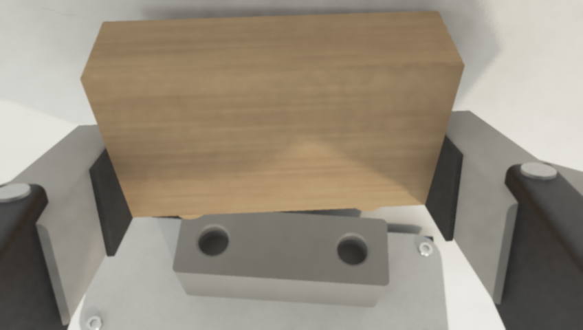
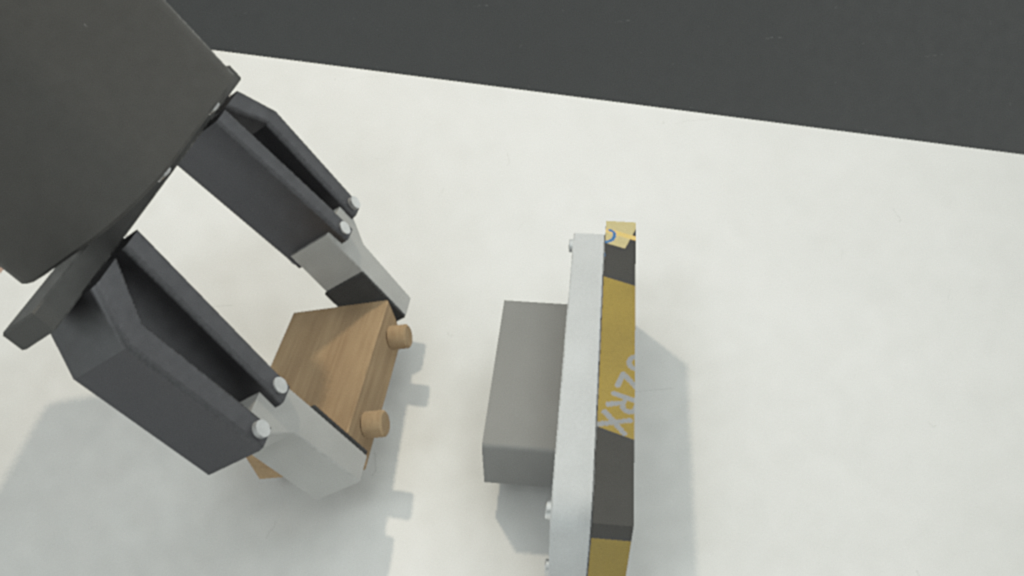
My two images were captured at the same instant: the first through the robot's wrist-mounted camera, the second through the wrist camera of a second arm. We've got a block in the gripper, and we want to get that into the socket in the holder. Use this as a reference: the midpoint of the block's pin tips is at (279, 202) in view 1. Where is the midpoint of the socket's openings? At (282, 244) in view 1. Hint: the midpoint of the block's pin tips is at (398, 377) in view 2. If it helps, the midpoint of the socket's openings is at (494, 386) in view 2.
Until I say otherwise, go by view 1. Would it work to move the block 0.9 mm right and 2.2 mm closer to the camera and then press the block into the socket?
No. That move goes the wrong way. Tilt the block's rear end 13° closer to the camera, pivoting on its leading end. Roll it 6° clockwise, as seen from its rear end. Shift the block 0.9 mm right and 2.2 mm farther from the camera. Then push it straight in.

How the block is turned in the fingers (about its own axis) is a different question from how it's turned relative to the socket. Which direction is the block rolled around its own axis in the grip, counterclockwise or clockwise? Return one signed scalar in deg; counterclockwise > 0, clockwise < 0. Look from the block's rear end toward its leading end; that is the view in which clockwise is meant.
0
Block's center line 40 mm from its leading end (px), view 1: (273, 48)
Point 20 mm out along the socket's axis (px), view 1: (283, 213)
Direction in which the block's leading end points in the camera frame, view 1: [0.01, 0.69, 0.72]
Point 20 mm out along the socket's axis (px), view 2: (431, 382)
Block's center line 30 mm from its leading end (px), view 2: (309, 387)
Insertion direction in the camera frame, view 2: [0.99, 0.06, -0.09]
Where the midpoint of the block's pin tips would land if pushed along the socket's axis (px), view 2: (494, 384)
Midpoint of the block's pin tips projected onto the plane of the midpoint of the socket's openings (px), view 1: (279, 252)
